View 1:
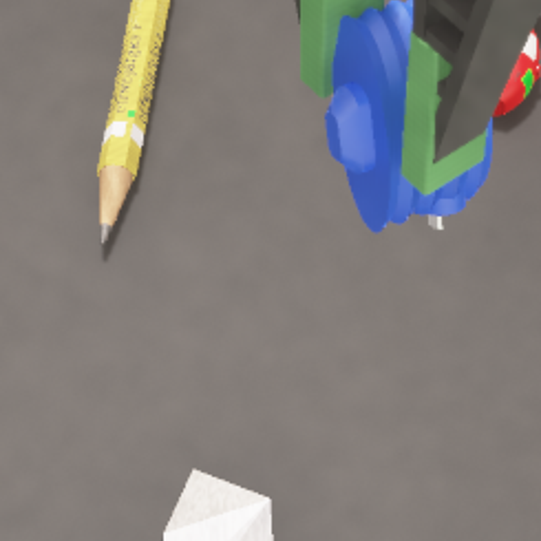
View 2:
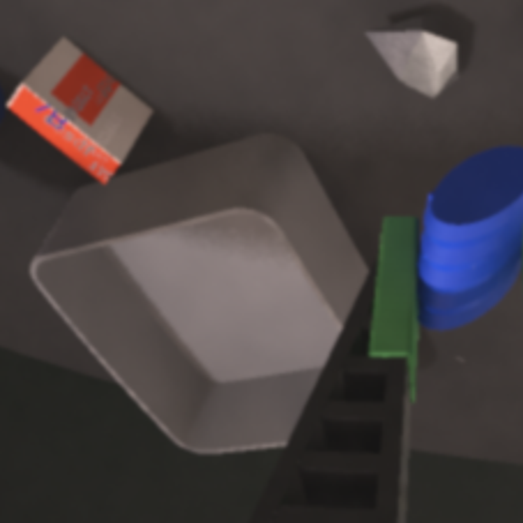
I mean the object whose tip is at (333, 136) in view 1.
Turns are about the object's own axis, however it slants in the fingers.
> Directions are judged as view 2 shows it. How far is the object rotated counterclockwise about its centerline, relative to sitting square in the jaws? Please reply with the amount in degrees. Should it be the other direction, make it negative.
-26

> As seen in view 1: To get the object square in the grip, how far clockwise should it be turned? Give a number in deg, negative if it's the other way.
26

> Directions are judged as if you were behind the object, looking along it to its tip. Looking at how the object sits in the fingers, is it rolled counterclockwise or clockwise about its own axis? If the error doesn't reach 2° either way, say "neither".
Clockwise

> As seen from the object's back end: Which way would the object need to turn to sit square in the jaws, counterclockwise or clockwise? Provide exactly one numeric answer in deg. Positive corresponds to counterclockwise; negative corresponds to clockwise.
26
